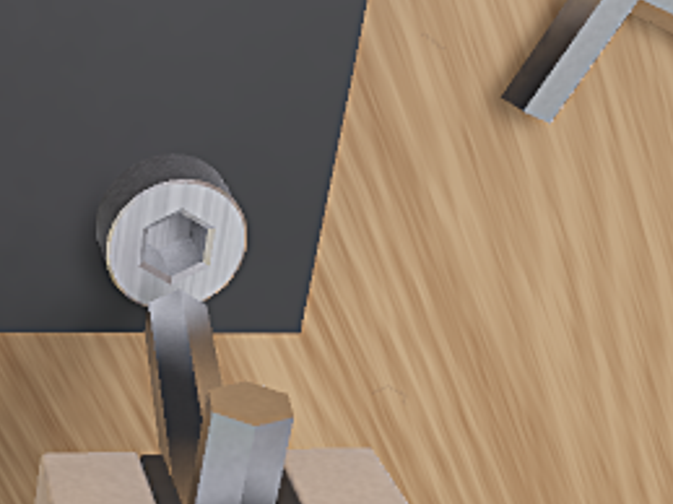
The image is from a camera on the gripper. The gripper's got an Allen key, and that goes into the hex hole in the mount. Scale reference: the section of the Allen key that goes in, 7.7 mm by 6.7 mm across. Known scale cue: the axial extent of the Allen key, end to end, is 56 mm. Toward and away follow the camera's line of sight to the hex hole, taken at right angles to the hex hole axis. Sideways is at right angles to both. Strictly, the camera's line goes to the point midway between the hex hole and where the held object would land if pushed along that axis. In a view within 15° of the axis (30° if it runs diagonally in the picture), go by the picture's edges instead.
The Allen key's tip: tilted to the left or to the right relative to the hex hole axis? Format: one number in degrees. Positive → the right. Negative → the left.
+6.1
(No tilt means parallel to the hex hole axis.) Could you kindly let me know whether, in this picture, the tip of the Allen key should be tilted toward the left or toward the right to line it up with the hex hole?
The tip should be tilted toward the left.
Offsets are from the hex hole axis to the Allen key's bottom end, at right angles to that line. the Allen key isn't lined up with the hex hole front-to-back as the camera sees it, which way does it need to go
forward, toward the camera
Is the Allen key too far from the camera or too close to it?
Too far from the camera, by 4.9 mm.
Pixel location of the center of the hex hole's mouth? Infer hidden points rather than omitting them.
[176, 247]
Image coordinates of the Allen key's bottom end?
[175, 316]
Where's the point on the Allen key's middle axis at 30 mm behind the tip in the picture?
[196, 448]
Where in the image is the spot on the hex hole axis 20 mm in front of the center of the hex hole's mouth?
[209, 317]
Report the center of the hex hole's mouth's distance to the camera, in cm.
19.5 cm
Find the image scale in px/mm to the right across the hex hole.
8.7
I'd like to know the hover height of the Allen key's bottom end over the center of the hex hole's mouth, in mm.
7.0 mm
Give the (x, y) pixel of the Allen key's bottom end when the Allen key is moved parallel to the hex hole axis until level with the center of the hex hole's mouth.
[164, 292]
